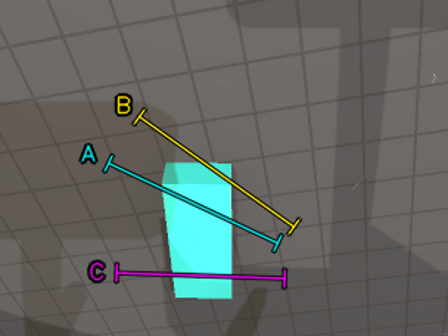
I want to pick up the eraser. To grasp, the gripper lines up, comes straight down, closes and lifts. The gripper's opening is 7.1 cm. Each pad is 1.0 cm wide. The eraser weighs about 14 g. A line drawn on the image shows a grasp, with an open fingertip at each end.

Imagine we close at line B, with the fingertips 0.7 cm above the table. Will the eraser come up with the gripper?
No.
